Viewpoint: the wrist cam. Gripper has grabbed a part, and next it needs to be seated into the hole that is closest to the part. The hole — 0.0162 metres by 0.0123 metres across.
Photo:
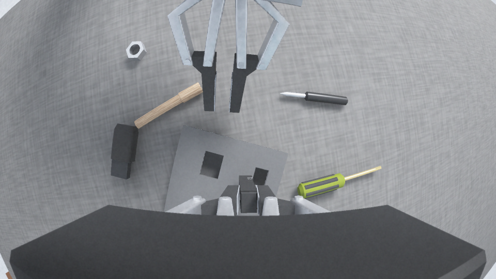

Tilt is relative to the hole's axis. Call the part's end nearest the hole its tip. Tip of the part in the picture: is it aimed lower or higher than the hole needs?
higher

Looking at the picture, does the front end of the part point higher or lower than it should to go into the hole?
higher

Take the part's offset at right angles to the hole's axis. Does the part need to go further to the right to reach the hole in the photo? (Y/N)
Y

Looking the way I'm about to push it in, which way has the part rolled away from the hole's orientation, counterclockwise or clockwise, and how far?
Counterclockwise, 15.2°.

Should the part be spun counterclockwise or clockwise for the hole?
Clockwise

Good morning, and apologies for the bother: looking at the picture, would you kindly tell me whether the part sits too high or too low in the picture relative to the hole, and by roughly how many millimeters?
Too low, by 3.0 mm

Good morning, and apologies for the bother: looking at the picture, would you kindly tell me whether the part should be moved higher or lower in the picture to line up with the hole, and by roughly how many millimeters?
Higher, by 3.0 mm
